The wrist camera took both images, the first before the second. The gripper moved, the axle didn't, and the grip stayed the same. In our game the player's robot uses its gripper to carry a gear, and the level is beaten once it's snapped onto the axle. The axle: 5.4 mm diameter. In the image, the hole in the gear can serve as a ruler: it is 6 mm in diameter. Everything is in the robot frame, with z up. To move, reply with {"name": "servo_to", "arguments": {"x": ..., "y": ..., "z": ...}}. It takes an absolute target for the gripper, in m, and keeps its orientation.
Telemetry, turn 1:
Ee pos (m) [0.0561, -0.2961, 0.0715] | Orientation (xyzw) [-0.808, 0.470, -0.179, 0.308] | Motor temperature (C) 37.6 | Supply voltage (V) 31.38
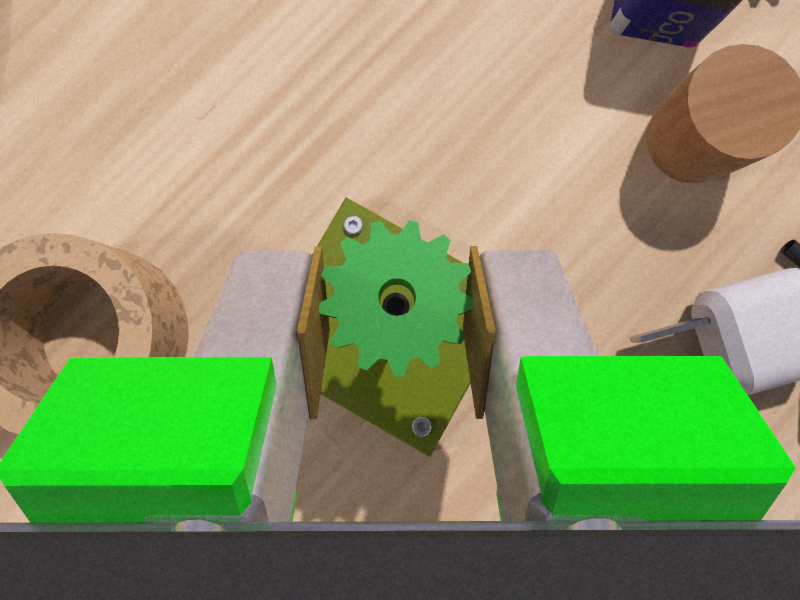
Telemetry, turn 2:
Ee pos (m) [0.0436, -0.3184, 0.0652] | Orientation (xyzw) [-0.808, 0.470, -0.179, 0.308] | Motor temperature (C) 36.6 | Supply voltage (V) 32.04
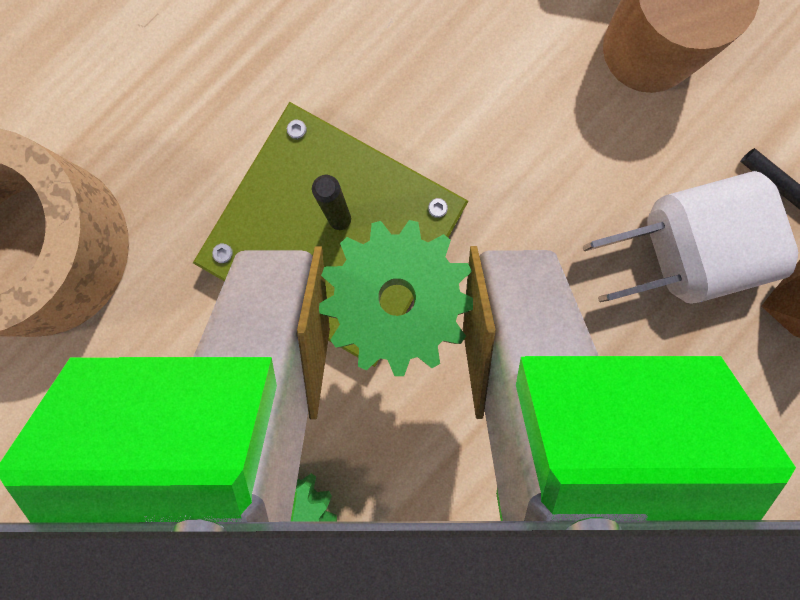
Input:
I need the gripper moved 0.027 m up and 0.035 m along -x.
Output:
{"name": "servo_to", "arguments": {"x": 0.0086, "y": -0.3184, "z": 0.0922}}
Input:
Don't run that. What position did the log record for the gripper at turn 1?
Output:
[0.0561, -0.2961, 0.0715]
